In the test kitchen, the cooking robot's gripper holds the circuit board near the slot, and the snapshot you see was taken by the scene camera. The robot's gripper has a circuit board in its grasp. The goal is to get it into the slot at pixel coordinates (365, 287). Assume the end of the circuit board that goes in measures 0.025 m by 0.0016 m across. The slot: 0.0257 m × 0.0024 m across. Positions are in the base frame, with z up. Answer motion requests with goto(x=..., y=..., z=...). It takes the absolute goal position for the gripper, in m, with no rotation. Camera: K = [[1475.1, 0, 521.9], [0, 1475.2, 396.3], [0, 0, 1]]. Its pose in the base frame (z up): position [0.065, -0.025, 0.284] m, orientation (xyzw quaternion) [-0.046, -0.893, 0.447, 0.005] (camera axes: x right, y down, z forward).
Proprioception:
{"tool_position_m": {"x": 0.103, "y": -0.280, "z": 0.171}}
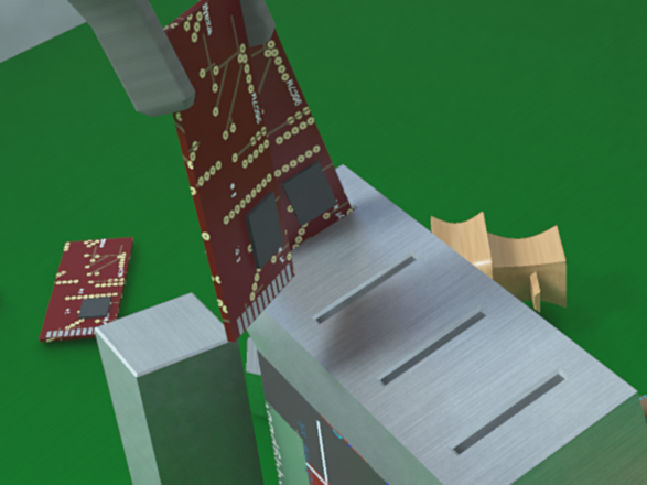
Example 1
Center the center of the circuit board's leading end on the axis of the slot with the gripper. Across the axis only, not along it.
goto(x=0.086, y=-0.295, z=0.177)
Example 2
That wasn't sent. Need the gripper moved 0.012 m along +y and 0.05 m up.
goto(x=0.103, y=-0.268, z=0.221)
